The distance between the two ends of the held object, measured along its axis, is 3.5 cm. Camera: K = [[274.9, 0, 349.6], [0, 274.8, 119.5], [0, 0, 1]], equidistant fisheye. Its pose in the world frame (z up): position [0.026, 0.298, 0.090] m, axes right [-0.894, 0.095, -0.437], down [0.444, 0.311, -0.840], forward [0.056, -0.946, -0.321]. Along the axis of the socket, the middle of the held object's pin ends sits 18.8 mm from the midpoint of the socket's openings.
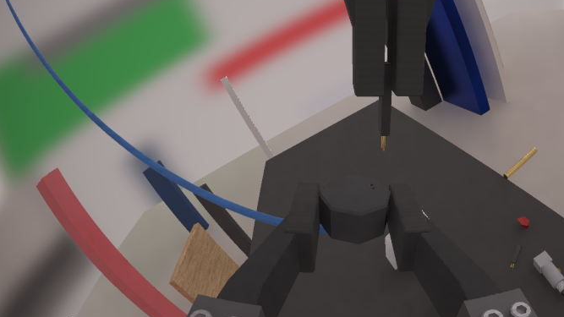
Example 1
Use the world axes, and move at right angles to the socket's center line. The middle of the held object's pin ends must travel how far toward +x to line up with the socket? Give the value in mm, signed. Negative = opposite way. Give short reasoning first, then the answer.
Move to the right ≈ -3.2 mm, along [-0.87, 0.22, -0.45]
Move further from the camera ≈ 0.9 mm, along [-0.19, -0.98, -0.10]
x: -3.2 × -0.87 + 0.9 × -0.19 = 2.6 mm
Final answer: 2.6
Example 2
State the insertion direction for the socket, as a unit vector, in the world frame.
[0.46, 0.00, -0.89]
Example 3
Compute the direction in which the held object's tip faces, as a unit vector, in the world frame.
[0.43, -0.05, -0.90]
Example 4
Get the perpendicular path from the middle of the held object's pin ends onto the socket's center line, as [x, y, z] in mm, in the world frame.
[2.6, -1.6, 1.3]
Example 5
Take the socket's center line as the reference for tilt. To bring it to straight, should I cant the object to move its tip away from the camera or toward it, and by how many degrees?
Tip toward the camera, 3°
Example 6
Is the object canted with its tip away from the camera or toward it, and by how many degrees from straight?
Tip away from the camera, 3°
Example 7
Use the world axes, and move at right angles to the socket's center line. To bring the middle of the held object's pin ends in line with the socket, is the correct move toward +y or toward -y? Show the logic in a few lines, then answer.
Move to the right ≈ -3.2 mm, along [-0.87, 0.22, -0.45]
Move further from the camera ≈ 0.9 mm, along [-0.19, -0.98, -0.10]
y: -3.2 × 0.22 + 0.9 × -0.98 = -1.6 mm
Final answer: -y
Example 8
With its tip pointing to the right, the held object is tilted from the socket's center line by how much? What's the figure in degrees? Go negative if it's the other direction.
1
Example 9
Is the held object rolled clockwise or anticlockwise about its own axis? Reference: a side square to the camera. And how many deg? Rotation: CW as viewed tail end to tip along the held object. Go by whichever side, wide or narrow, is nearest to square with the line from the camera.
Can't tell exactly from this view: probably between 3 deg anticlockwise and 56 deg anticlockwise. A closer look or another angle would help.
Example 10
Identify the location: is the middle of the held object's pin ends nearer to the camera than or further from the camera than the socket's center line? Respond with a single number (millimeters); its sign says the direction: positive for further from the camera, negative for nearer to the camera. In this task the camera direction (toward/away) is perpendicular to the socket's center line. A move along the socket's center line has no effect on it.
-0.9
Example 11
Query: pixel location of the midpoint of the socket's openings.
(372, 186)
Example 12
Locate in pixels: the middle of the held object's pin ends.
(382, 148)
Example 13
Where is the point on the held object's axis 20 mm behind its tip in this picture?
(384, 101)
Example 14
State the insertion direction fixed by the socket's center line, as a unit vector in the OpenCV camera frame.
[-0.03, 0.95, 0.31]
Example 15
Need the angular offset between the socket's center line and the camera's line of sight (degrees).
58 deg
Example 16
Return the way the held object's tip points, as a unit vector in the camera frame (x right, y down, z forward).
[0.01, 0.93, 0.36]
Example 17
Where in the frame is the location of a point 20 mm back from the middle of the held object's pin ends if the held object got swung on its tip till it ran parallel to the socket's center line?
(386, 100)
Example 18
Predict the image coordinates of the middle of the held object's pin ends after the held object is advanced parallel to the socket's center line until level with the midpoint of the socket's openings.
(379, 188)
